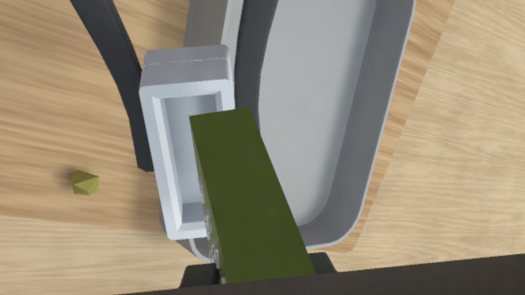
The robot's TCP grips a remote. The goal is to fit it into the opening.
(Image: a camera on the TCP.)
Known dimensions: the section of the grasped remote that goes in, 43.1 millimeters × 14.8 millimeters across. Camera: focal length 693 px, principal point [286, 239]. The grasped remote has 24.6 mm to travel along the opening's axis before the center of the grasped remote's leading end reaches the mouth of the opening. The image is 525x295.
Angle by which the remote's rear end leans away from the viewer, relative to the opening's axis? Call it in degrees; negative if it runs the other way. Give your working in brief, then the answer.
Tip at [227, 184]
30 mm back along its center line: [248, 254]
If it were straight, that would be at [232, 258]
The difference has a component of 2.2 px toward the viewer
At about 3.37 px/mm, that's 2.2 / 3.37 = 0.7 mm
Its rear end leans asin(0.7 / 30) = 1° that way, so its tip points away from the viewer
Answer: -1
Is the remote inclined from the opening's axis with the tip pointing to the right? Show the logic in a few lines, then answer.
Tip at [227, 184]
30 mm back along its center line: [248, 254]
If it were straight, that would be at [232, 258]
The difference has a component of 16.4 px to the right
At about 4.41 px/mm, that's 16.4 / 4.41 = 3.7 mm
Its rear end leans asin(3.7 / 30) = 7° that way, so its tip points to the left
Answer: No
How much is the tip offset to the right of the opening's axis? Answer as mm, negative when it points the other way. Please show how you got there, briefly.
Tip at [227, 184], opening at [197, 166]
Gap along the axis ≈ 24.6 mm
Pushed straight in, it lands at [225, 136]
Its miss has a component of 28.6 px to the right
Scale that way ≈ 3.44 px/mm
Offset = 28.6 / 3.44 = 8.3 mm
Answer: +8.3
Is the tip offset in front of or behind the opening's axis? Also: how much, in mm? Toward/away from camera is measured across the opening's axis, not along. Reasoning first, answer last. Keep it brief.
Tip at [227, 184], opening at [197, 166]
Gap along the axis ≈ 24.6 mm
Pushed straight in, it lands at [225, 136]
Its miss has a component of 29.3 px toward the viewer
Scale that way ≈ 2.95 px/mm
Offset = 29.3 / 2.95 = 9.9 mm
Answer: In front, 9.9 mm
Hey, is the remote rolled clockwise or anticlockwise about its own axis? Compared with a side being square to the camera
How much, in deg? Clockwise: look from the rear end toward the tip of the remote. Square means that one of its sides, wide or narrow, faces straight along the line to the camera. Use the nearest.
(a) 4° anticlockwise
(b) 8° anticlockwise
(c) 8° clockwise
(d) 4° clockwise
c
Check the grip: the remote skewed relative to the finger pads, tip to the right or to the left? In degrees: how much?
Left, 7°
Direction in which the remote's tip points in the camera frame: [-0.22, -0.60, 0.77]
